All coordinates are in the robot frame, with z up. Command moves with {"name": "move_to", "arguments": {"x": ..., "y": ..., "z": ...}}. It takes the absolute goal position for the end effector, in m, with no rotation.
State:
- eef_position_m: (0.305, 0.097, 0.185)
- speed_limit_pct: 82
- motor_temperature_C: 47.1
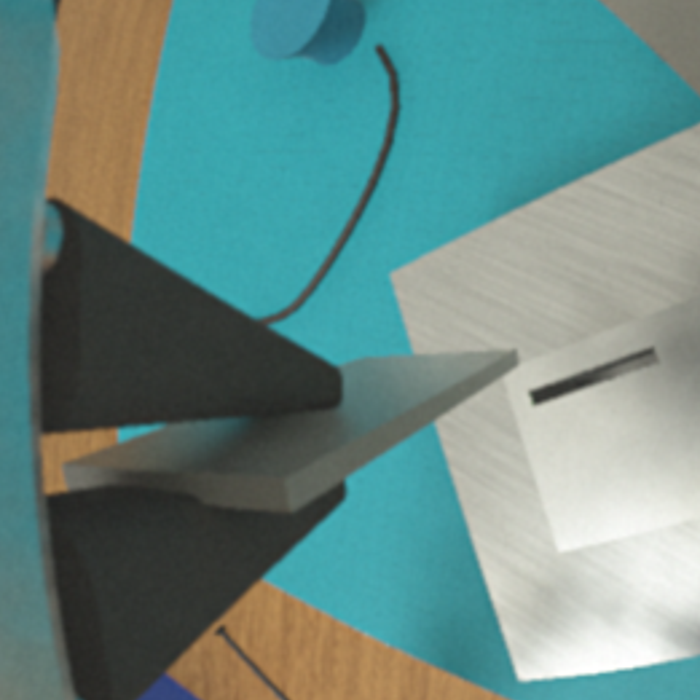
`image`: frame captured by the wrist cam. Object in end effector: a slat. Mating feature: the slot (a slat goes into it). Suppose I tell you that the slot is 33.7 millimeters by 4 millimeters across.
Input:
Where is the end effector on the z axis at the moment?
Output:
0.185
